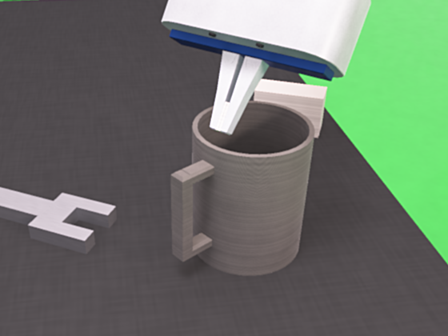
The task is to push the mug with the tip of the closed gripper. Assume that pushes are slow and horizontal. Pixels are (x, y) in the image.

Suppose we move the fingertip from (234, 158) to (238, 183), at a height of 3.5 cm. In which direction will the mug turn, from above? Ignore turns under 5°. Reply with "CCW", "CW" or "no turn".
no turn
